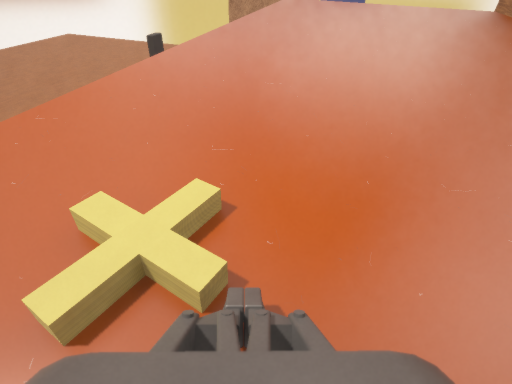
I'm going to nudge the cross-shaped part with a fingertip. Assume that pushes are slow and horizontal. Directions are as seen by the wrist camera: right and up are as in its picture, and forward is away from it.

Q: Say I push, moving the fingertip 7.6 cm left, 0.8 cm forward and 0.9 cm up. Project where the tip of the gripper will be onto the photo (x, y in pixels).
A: [103, 283]

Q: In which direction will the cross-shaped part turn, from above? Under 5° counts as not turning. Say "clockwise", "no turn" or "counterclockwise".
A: clockwise
